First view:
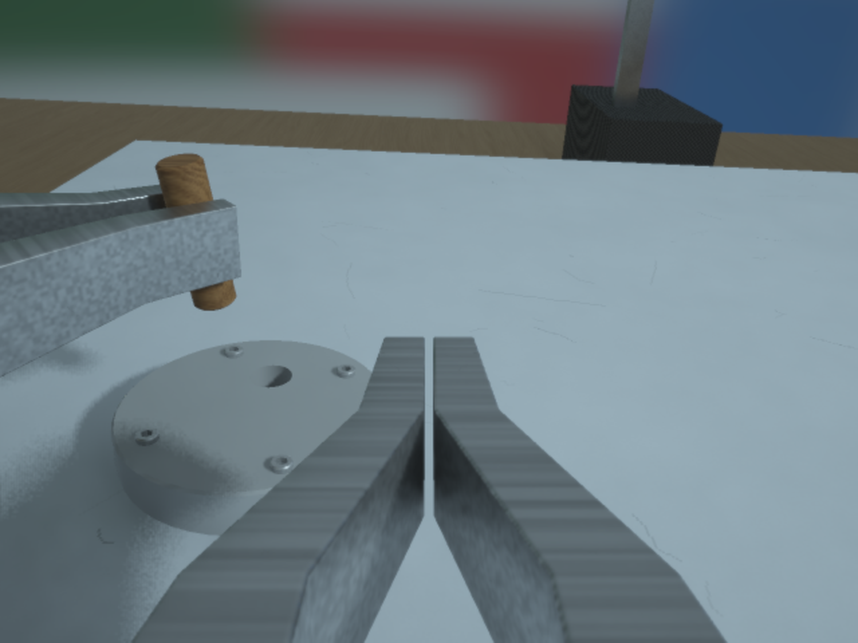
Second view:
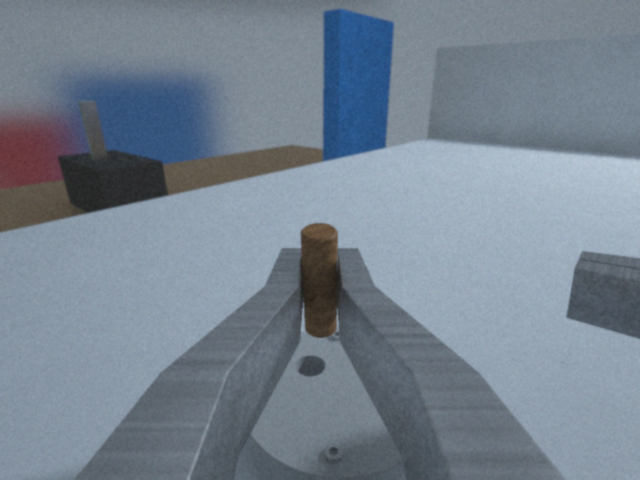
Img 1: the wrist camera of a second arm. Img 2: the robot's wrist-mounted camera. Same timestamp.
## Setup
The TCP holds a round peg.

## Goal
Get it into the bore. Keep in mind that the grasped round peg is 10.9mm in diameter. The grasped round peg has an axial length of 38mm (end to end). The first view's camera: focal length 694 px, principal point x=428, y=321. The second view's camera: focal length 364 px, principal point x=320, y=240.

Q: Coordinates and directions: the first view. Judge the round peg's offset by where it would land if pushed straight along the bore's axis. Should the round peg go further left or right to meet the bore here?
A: right

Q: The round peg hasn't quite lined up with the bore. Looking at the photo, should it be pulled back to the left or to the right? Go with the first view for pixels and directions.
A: It should be pulled back to the right.

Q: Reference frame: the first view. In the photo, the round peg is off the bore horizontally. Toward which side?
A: The left side

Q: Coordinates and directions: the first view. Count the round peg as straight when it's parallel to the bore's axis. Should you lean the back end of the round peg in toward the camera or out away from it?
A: away

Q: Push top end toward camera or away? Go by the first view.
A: away

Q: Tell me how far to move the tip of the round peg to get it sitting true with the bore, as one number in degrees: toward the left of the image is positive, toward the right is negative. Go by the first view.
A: 7°

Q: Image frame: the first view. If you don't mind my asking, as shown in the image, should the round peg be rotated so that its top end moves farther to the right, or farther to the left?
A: Its top end should move 7° farther to the right.

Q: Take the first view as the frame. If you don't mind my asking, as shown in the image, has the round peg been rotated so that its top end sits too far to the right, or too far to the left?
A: Its top end sits 7° too far to the left.

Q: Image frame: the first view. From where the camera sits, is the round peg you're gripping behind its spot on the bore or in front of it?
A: In front
